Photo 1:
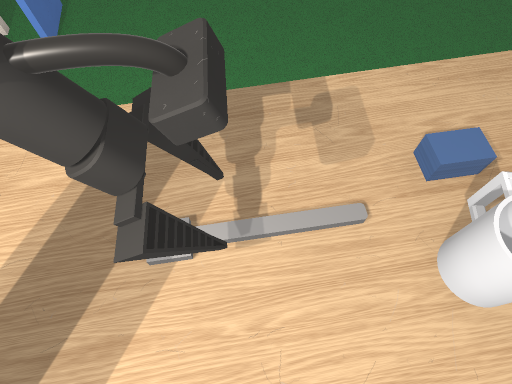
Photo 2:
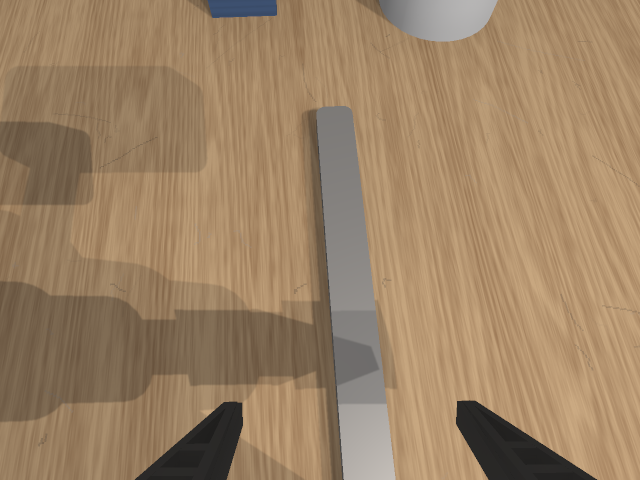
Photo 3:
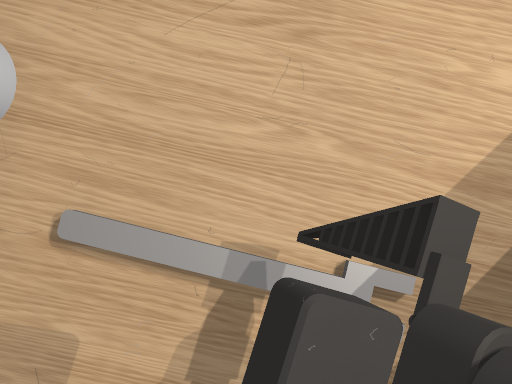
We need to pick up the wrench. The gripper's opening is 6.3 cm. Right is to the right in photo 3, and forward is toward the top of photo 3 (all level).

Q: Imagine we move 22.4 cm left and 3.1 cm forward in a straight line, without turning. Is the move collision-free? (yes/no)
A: yes
